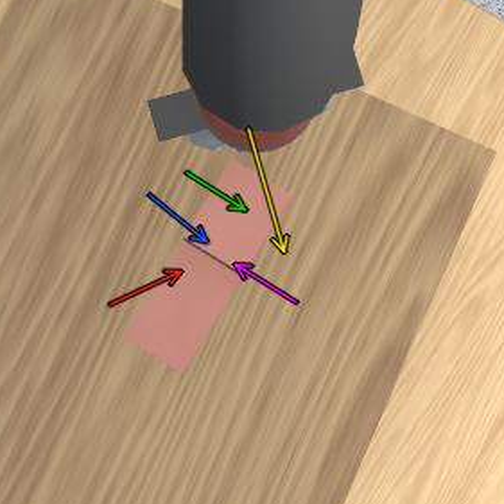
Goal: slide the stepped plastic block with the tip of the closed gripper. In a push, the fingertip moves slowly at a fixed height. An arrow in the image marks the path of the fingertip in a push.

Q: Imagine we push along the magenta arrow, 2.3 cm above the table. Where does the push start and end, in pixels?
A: From [296, 302] to [235, 264]

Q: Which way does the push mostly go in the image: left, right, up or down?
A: left

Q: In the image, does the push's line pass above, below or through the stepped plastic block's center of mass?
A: Through it

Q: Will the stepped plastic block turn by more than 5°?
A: No
